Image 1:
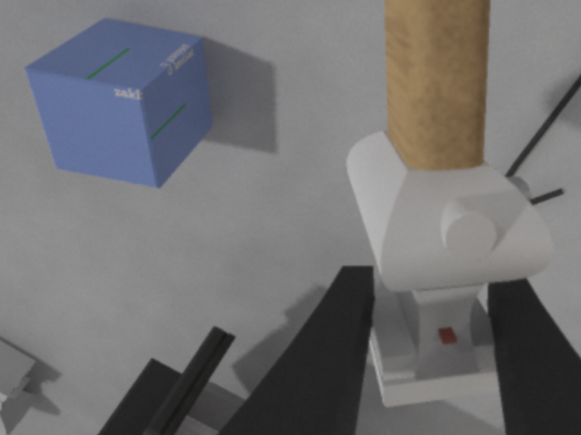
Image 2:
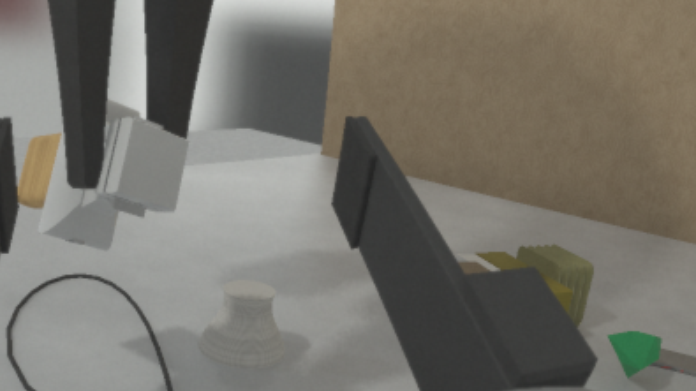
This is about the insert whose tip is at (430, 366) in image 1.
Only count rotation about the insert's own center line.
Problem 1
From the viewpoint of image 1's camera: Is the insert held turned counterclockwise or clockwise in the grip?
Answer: Counterclockwise
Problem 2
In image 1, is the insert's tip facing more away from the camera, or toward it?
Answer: Away
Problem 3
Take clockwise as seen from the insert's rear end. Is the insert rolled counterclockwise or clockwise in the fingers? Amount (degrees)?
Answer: Counterclockwise, 12°
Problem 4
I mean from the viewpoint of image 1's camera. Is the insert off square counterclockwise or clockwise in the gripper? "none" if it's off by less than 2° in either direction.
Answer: Counterclockwise
